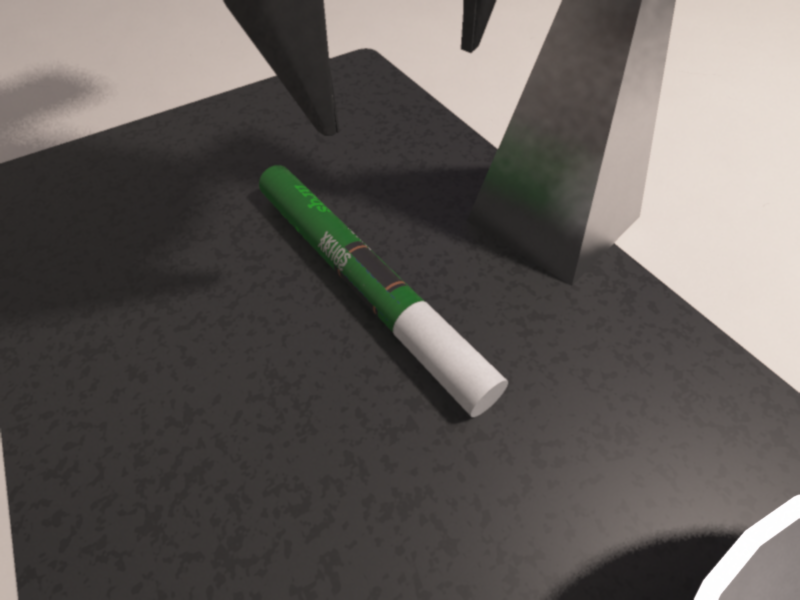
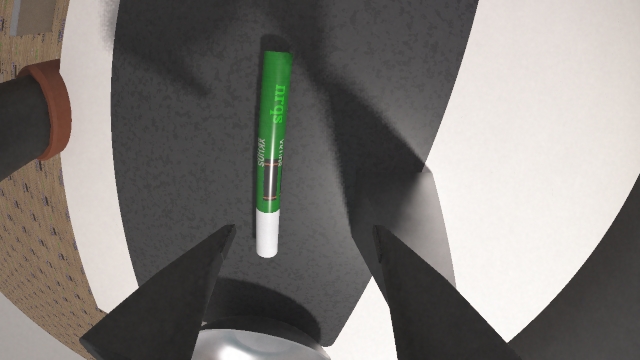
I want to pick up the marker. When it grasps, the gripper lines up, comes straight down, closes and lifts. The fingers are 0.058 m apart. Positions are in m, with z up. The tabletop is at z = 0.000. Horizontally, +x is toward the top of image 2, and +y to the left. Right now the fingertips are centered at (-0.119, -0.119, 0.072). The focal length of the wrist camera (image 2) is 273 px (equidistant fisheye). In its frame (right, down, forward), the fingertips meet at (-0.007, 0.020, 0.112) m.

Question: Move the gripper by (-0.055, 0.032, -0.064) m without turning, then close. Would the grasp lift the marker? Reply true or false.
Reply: true

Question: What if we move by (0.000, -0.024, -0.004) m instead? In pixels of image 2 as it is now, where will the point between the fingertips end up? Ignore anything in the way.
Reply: (360, 224)

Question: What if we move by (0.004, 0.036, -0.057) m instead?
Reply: (250, 165)

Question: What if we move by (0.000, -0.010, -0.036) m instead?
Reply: (327, 188)

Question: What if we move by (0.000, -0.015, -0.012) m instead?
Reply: (337, 213)

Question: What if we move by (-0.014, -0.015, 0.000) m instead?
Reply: (338, 254)

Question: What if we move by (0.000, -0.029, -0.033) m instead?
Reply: (363, 191)

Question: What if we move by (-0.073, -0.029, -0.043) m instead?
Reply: (351, 276)
